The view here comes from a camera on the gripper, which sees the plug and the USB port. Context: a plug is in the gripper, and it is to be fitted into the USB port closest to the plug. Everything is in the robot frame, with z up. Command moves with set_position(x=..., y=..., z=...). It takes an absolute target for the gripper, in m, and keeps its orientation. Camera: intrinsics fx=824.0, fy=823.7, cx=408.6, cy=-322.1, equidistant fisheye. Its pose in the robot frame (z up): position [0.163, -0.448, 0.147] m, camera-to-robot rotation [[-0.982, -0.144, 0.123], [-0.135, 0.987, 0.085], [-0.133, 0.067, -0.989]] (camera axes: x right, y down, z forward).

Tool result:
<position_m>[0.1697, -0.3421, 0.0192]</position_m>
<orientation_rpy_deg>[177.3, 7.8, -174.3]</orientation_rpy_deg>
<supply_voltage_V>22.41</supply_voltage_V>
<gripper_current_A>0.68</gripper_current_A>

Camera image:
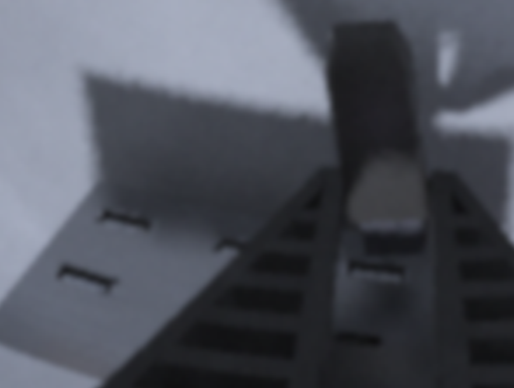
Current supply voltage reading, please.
22.41 V
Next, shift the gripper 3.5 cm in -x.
set_position(x=0.1347, y=-0.3421, z=0.0192)
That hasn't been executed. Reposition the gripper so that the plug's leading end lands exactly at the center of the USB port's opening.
set_position(x=0.1727, y=-0.3348, z=0.0196)
